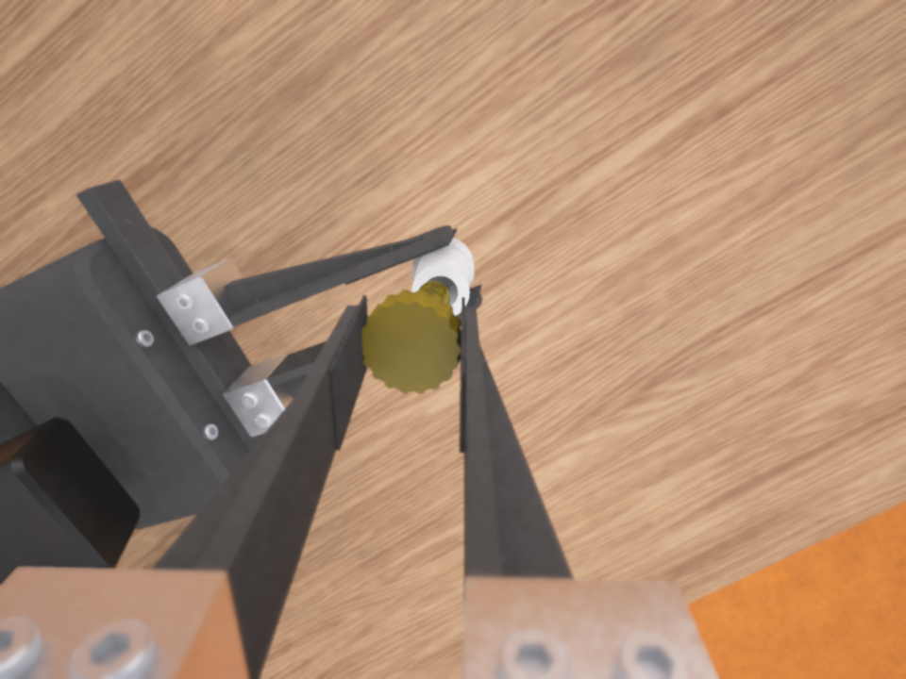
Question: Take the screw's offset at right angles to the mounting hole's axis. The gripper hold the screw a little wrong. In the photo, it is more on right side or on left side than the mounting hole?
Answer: Left side

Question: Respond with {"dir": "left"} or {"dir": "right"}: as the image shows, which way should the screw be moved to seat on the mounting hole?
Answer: {"dir": "right"}

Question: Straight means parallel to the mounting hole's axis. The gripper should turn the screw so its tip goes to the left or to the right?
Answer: So the tip goes to the left.

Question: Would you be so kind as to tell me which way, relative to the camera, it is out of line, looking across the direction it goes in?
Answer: Toward the camera
